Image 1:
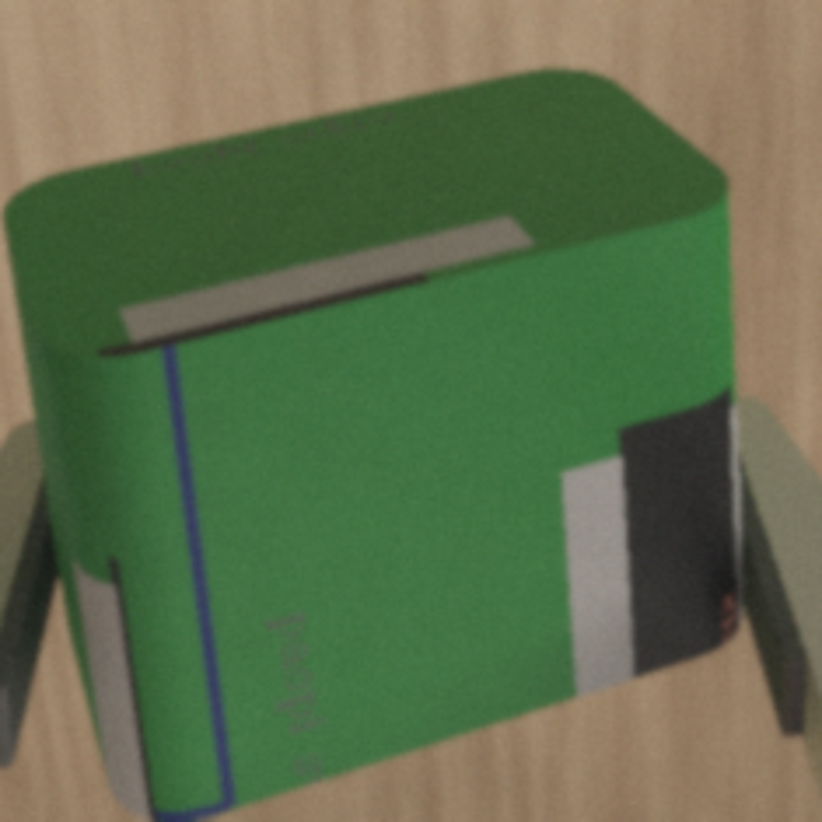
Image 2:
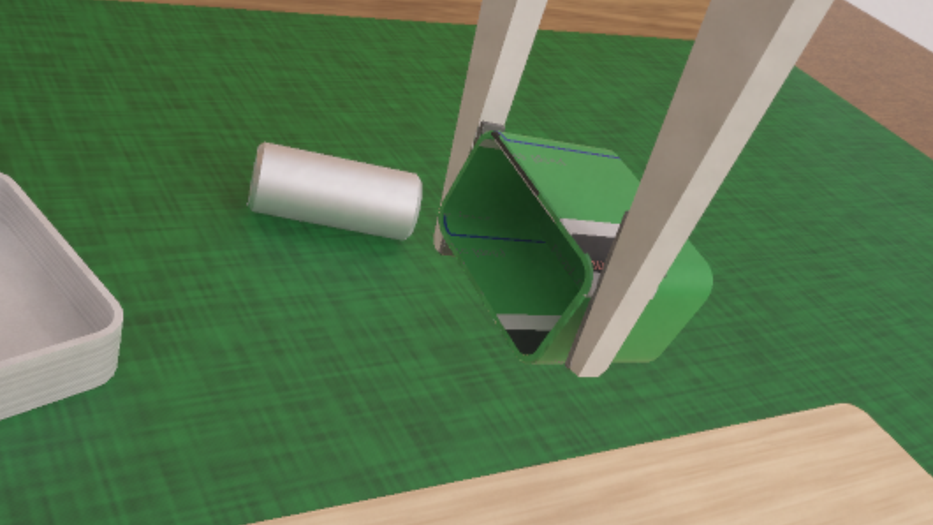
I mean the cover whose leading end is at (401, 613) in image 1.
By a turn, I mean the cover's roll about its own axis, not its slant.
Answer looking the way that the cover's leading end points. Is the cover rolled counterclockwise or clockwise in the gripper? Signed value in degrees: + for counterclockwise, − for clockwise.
18
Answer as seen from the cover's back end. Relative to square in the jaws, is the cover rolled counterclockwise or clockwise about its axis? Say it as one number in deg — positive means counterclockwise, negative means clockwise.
18
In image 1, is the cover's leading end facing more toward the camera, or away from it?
away
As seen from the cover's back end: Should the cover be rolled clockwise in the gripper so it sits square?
yes
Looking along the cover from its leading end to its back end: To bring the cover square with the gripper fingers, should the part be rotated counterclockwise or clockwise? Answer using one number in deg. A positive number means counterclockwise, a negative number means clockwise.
18
